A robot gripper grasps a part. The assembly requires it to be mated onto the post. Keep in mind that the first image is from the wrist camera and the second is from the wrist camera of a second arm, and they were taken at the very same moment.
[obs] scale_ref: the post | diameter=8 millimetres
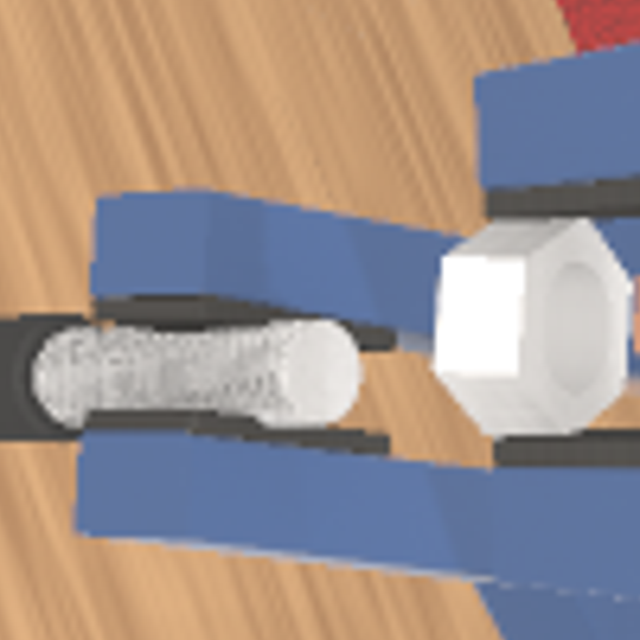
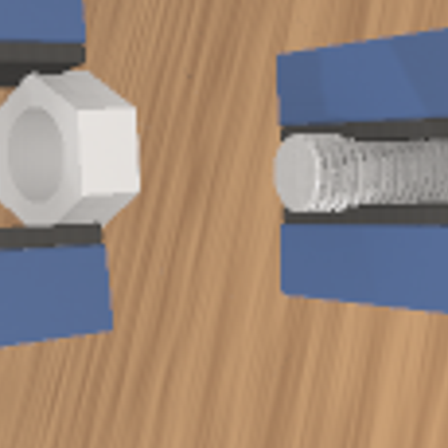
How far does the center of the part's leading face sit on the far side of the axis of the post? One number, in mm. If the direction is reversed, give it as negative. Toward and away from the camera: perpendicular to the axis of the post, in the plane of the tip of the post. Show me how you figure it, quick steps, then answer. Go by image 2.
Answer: Image 2: leading end at (95, 152), post at (294, 173)
Image 1: leading end at (491, 325), post at (323, 372)
Let g be the gap along the axis, d the offset away from image 2's camera, and s the offset downward in image 2
s ≈ -2.5 mm
In image 2 it looks 18.4 mm out along the axis: 0.81 g + 0.59 d + 0.01 s = 18.4
In image 1 it looks 11.1 mm out along the axis: 0.66 g - 0.75 d - 0.09 s = 11.1
Solving: g = 20.3 mm, d = 3.4 mm
Answer: 3.4

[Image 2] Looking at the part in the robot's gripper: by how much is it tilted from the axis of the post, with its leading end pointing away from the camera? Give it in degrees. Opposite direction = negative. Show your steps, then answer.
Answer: If it were straight, the part would be seen about 62° from end-on
It's seen about 52° from end-on
Its back end leans 62 - 52 = 10° toward the camera, so its leading end points away from the camera
Answer: 10

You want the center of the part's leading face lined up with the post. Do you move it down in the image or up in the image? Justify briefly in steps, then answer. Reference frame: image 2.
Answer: Leading end at (95, 152), post at (294, 173)
Gap along the axis ≈ 20.4 mm
Pushed straight on, it lands at (274, 149)
Its miss has a component of 24.9 px up in the image
Scale that way ≈ 10.08 px/mm
Offset = 24.9 / 10.08 = 2.5 mm
Answer: down

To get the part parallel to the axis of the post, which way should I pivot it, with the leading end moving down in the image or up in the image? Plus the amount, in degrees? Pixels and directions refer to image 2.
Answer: 2 degrees down

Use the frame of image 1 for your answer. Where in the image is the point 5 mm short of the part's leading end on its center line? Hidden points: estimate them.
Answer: (553, 326)

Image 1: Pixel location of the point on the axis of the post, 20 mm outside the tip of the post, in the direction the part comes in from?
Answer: (520, 367)

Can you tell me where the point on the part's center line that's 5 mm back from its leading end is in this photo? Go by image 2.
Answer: (51, 154)

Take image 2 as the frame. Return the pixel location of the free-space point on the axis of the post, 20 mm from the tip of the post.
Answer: (117, 178)

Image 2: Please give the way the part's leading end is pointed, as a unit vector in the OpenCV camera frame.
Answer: [0.68, -0.06, 0.73]

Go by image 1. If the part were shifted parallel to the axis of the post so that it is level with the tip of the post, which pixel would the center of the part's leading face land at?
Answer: (291, 333)
